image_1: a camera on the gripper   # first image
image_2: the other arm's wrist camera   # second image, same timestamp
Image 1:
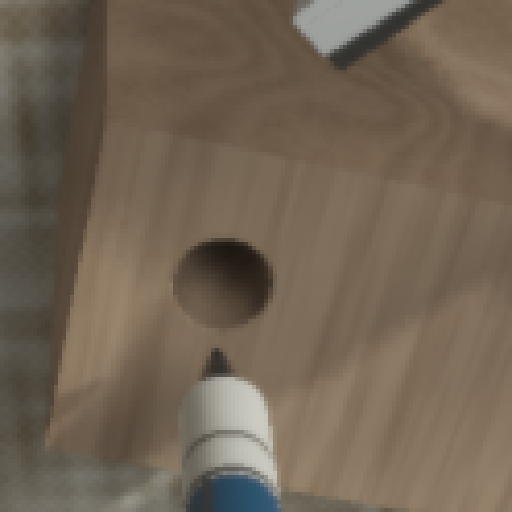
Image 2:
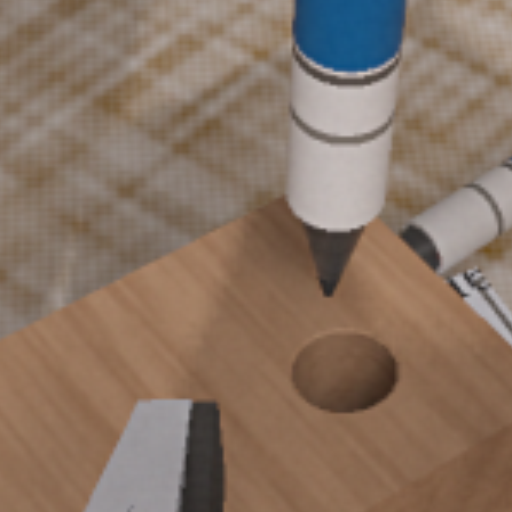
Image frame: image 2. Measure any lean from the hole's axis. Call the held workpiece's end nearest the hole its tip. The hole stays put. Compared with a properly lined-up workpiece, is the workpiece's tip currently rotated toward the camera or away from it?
The tip is rotated 5° away from the camera.

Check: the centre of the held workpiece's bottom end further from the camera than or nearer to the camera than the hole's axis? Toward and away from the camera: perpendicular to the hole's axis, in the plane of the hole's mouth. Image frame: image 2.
Further

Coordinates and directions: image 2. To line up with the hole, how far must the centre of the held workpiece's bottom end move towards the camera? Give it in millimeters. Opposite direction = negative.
2.9

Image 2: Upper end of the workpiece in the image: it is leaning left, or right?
right

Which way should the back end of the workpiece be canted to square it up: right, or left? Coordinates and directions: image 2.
It should be canted left.

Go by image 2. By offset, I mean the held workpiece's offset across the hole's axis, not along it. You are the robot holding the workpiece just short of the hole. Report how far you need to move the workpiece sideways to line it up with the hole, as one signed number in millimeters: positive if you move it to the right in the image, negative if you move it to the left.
+1.6 mm
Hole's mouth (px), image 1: (222, 286)
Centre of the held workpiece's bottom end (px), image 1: (216, 351)
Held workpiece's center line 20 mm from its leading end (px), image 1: (224, 429)
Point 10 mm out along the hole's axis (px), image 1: (225, 329)
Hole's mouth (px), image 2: (344, 369)
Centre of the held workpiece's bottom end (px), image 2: (328, 294)
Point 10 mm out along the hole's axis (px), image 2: (343, 311)
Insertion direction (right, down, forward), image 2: [-0.01, 0.60, 0.80]
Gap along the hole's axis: 9.7 mm
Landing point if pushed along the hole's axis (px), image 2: (330, 351)
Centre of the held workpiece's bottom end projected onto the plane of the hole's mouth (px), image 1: (214, 309)

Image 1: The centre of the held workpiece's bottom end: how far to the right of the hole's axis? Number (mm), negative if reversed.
-1.2

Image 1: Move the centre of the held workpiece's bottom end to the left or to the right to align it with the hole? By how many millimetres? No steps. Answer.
1.2 mm right
